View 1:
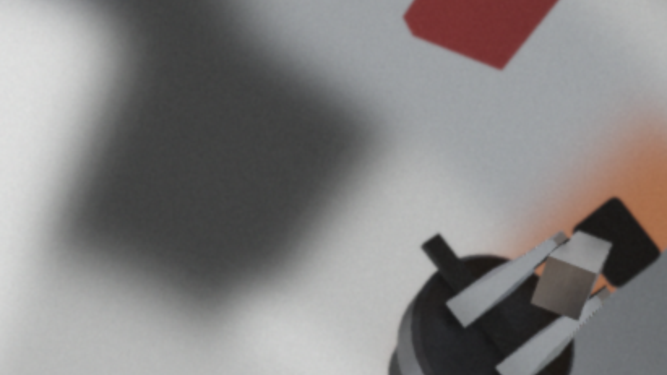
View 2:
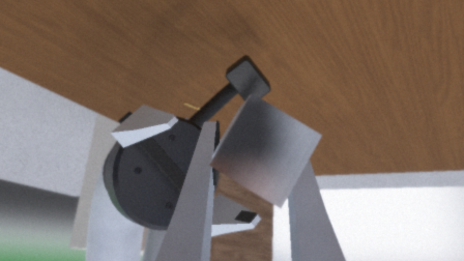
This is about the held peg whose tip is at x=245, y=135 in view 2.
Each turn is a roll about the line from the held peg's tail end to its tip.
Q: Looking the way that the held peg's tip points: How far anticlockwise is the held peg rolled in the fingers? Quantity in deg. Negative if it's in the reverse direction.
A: -30.8
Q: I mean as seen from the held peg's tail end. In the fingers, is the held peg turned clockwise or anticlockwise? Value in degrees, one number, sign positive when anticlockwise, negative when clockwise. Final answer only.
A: -30.8
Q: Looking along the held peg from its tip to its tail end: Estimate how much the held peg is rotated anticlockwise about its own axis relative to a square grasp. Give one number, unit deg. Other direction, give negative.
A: 30.8
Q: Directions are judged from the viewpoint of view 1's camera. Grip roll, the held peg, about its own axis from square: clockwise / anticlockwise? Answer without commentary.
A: anticlockwise
